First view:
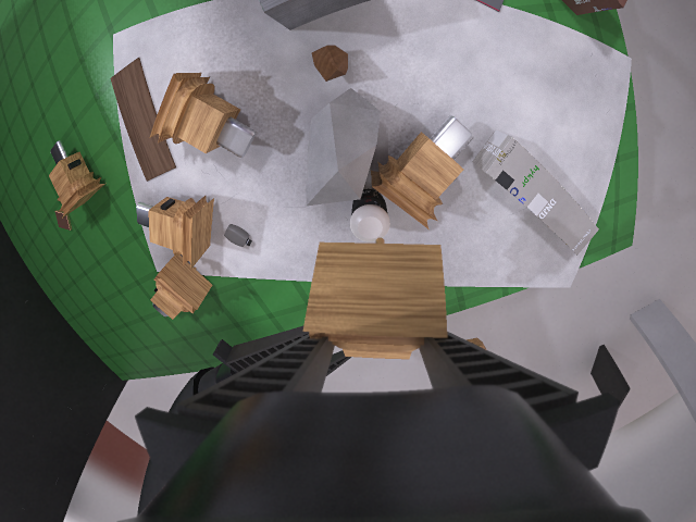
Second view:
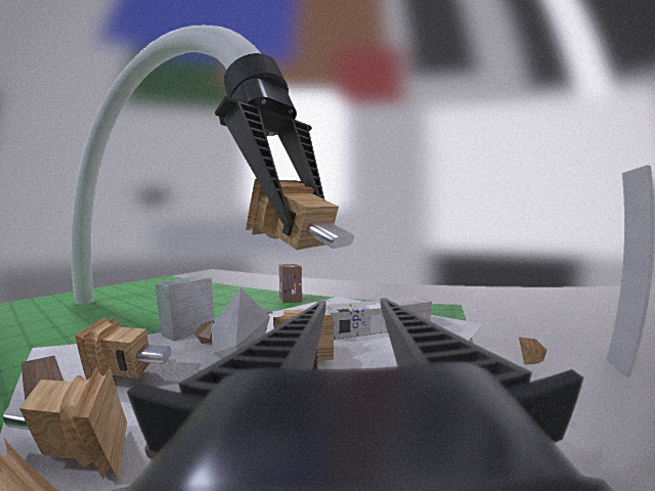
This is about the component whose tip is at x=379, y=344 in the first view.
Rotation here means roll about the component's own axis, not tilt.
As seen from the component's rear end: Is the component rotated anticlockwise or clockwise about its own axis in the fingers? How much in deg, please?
Clockwise, 5°
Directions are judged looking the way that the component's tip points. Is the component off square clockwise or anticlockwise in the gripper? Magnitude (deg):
Clockwise, 5°
